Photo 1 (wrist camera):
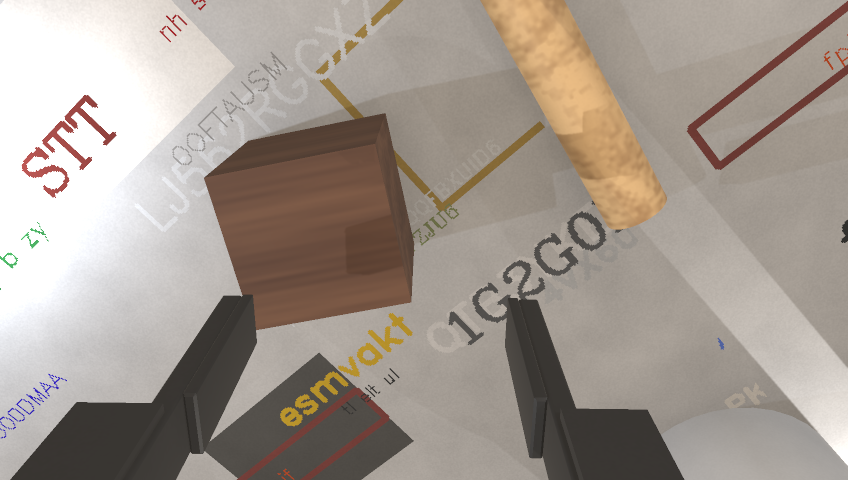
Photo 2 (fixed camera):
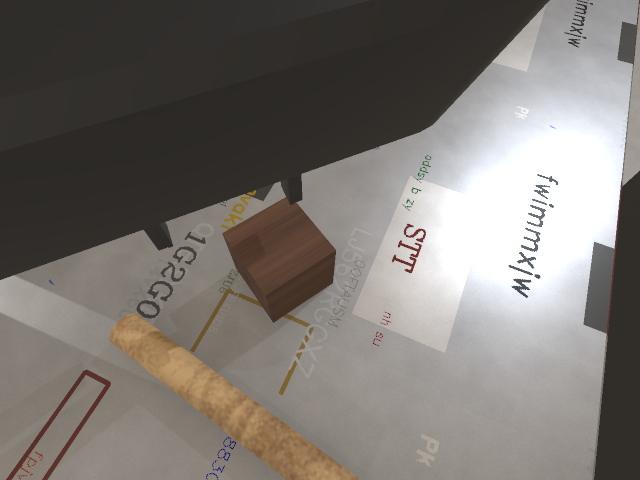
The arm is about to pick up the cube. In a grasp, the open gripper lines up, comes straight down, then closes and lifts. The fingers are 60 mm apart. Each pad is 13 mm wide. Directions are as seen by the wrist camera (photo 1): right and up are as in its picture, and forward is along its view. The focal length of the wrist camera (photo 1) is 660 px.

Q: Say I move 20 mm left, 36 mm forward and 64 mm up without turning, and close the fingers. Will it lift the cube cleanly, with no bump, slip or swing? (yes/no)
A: no

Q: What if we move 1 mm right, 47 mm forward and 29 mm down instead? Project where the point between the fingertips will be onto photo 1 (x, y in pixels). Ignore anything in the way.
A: (393, 396)

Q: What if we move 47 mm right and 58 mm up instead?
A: (576, 80)

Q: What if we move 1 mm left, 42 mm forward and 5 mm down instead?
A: (387, 319)

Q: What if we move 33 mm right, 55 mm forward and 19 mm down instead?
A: (494, 359)

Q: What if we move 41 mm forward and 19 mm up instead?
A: (389, 241)

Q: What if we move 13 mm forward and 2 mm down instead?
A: (383, 320)

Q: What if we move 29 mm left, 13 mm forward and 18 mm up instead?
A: (272, 244)
